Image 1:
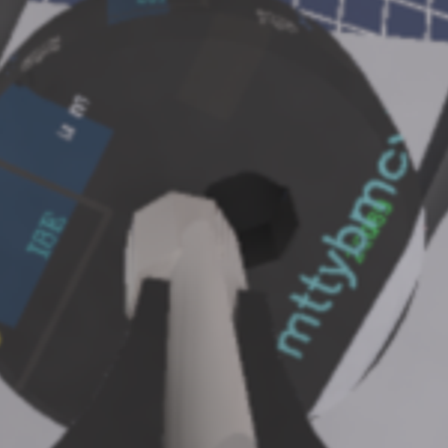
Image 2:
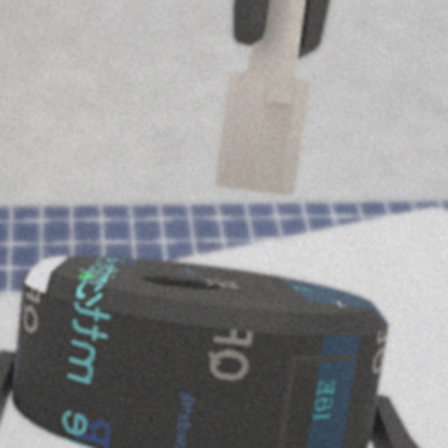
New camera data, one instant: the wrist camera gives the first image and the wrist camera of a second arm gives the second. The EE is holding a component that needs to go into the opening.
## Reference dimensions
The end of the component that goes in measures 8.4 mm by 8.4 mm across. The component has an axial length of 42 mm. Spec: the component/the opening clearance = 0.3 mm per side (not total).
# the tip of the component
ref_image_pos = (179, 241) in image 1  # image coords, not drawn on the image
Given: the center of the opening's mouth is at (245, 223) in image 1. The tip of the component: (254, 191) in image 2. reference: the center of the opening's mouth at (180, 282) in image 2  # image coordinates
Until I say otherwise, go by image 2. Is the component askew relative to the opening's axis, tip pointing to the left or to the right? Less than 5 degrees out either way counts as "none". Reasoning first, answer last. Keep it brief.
Tip at (254, 191)
20 mm back along its center line: (278, 9)
If it were straight, that would be at (279, 9)
The difference has a component of 0.3 px to the left
At about 9.09 px/mm, that's 0.3 / 9.09 = 0.0 mm
Its back end leans asin(0.0 / 20) = 0° that way
Answer: none
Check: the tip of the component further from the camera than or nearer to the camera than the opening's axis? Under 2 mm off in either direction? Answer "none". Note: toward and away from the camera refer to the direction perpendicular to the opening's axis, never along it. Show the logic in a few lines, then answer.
Image 2: tip at (254, 191), opening at (180, 282)
Image 1: tip at (179, 241), opening at (245, 223)
Let g be the gap along the axis, d the offset away from image 2's camera, and s the offset to the right in image 2
s ≈ 7.0 mm
In image 2 it looks 11.4 mm out along the axis: 0.99 g + 0.12 d = 11.4
In image 1 it looks -5.6 mm across the axis (right is positive): -0.69 d - 0.72 s = -5.6
Solving: g = 11.4 mm, d = 0.8 mm
Answer: none
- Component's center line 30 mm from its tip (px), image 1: (202, 420)
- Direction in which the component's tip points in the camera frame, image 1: [-0.04, -0.33, 0.94]
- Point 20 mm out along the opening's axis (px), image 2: (202, 106)
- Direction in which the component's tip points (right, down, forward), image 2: [-0.12, 0.98, 0.15]
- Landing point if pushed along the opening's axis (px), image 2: (240, 289)
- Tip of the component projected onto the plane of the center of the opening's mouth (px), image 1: (173, 193)
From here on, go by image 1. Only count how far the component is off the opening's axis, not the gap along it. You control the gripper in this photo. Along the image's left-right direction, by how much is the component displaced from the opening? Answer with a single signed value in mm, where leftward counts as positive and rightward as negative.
+5.8 mm
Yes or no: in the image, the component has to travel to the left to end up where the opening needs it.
No
